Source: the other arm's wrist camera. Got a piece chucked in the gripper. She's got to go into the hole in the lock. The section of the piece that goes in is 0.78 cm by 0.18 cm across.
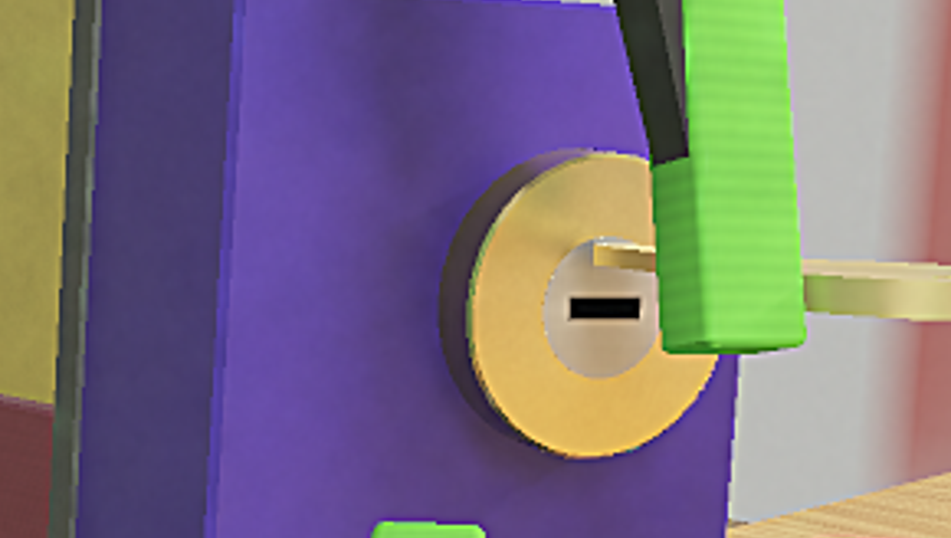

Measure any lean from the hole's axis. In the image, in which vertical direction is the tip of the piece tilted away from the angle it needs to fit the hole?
Down
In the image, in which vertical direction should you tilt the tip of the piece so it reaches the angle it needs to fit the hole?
Up
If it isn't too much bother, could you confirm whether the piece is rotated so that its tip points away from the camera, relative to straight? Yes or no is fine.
Yes
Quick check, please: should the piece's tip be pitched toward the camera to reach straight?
Yes
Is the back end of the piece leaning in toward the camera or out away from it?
toward
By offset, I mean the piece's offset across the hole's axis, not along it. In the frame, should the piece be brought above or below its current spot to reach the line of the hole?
Below
